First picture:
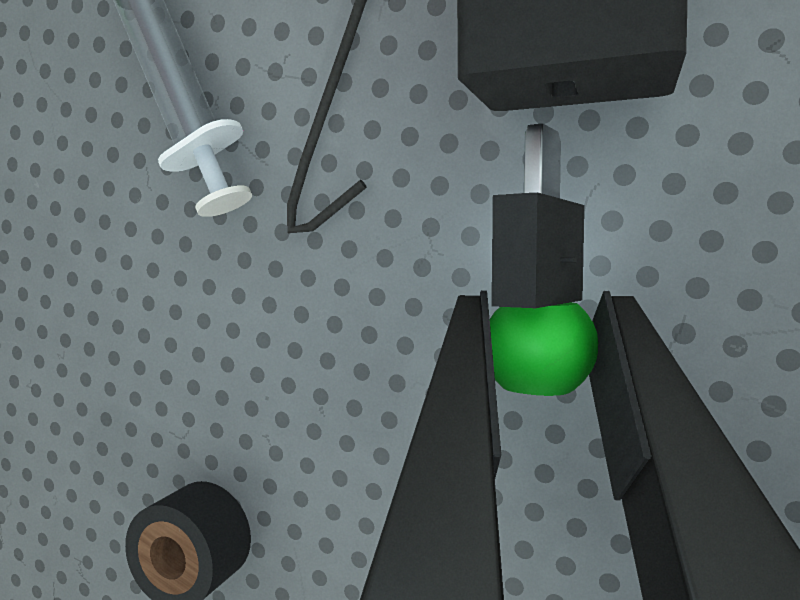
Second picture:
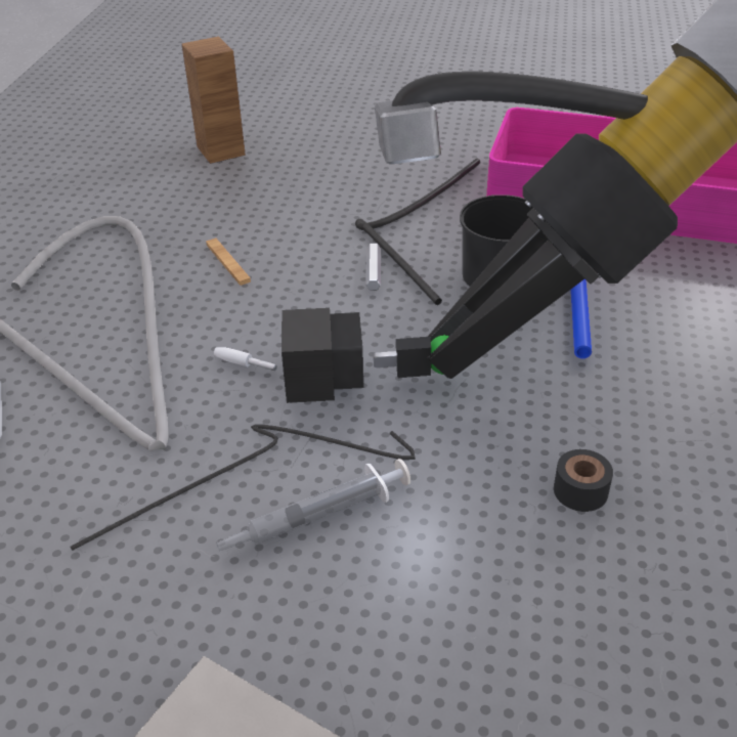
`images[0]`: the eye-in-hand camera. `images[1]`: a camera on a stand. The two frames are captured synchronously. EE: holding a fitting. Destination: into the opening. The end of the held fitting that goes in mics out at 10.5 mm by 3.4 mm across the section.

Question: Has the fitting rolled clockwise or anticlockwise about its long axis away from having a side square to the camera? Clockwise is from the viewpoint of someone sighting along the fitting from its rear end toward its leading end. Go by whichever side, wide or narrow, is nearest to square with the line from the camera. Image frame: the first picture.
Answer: anticlockwise
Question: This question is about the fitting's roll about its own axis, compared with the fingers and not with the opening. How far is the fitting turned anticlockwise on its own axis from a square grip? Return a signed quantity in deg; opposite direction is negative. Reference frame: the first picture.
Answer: 32
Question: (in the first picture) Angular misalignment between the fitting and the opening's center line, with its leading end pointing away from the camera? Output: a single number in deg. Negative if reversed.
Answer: 2
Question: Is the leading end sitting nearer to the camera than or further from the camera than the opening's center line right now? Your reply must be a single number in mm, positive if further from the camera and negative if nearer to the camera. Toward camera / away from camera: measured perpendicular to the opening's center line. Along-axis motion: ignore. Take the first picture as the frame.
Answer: 2.3
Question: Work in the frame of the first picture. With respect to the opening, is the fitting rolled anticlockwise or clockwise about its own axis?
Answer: anticlockwise
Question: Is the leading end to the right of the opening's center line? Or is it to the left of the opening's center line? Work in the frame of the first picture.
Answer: left
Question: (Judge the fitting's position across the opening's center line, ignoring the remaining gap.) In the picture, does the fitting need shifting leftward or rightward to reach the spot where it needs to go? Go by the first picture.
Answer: It needs shifting rightward.
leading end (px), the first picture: (543, 128)
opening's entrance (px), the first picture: (562, 89)
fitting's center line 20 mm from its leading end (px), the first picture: (541, 237)
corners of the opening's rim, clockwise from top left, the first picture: (545, 83), (572, 80), (578, 95), (552, 98)
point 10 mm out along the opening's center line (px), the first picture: (561, 146)
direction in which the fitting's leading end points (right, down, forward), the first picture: [0.00, -1.00, -0.06]
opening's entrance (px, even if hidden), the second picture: (362, 354)
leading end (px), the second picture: (373, 360)
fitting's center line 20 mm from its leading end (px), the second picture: (408, 357)
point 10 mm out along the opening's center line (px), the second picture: (379, 353)
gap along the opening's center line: 6.2 mm
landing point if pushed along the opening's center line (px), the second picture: (362, 361)
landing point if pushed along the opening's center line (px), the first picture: (543, 94)
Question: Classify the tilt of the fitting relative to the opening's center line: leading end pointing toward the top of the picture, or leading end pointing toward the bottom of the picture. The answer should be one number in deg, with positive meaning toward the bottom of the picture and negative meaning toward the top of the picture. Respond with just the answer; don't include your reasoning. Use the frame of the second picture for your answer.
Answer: 1
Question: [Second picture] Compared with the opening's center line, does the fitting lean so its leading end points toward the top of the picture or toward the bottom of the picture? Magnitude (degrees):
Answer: down, 1°
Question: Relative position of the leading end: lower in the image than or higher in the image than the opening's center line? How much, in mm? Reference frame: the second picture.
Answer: lower, 3.8 mm
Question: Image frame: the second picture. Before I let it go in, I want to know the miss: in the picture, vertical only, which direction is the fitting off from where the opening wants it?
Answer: Down
